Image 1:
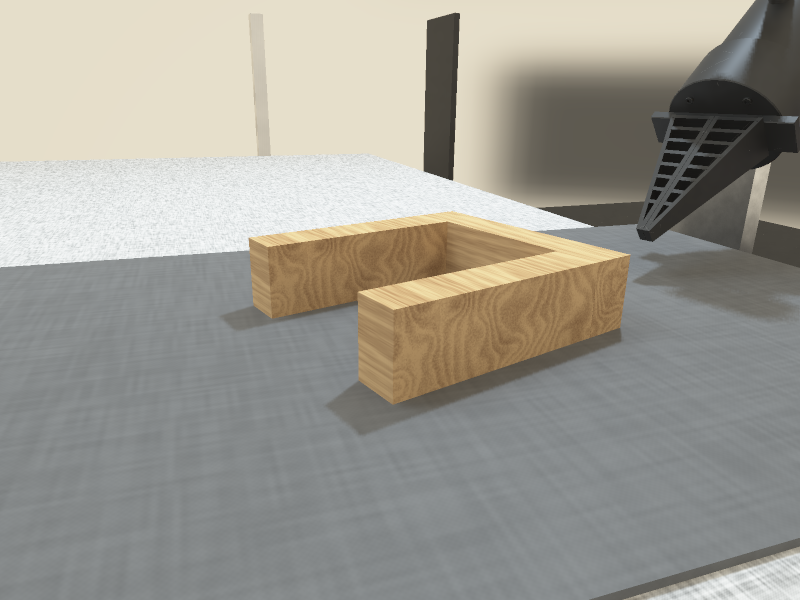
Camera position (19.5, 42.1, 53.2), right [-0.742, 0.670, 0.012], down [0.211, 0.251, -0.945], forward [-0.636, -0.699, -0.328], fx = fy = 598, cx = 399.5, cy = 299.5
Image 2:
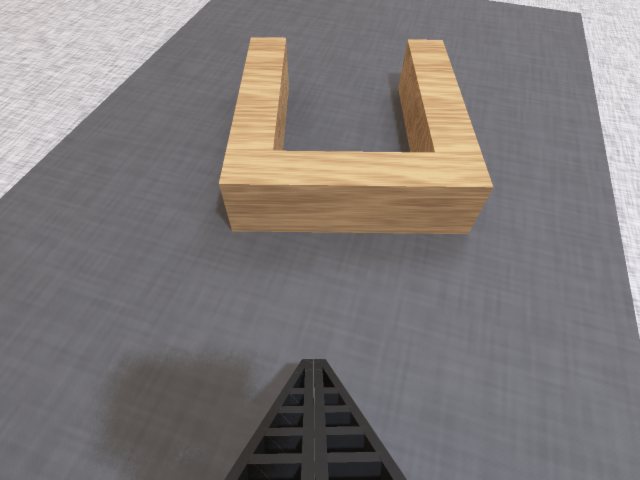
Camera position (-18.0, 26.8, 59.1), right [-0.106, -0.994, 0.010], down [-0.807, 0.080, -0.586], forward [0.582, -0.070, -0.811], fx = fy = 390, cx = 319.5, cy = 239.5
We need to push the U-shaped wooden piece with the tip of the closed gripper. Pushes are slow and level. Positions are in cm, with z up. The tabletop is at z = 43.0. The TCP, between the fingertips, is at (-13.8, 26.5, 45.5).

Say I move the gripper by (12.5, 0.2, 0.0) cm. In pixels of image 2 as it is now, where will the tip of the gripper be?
(287, 135)

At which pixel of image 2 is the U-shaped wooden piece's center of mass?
(349, 139)

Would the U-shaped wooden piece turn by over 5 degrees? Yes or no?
Yes
